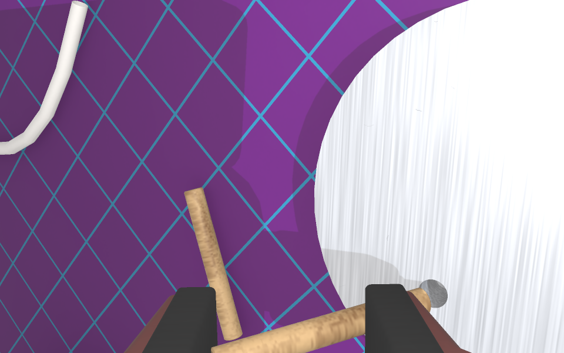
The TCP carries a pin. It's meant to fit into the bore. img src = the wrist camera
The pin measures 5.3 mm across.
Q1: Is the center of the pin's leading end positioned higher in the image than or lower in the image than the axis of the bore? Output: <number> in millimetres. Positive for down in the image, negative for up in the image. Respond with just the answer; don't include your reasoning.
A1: -0.7
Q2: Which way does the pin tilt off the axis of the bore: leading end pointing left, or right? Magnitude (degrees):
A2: right, 34°
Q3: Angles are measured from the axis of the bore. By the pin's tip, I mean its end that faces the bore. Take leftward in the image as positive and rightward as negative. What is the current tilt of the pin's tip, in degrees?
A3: -34°
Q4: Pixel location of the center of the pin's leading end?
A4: [423, 301]
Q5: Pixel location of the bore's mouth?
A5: [432, 293]
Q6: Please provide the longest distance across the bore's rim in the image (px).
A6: 31 px
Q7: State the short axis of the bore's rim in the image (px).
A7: 26 px
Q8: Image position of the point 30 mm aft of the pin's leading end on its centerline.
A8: [281, 343]
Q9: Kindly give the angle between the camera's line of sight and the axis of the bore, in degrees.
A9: 28°
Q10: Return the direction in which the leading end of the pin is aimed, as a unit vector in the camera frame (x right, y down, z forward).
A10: [0.91, -0.16, 0.38]
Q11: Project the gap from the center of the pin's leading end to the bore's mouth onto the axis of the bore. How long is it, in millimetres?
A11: 5.9 mm
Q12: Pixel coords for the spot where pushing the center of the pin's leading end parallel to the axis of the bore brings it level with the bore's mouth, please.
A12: [432, 290]
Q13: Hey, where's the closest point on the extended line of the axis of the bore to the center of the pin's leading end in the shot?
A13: [423, 304]
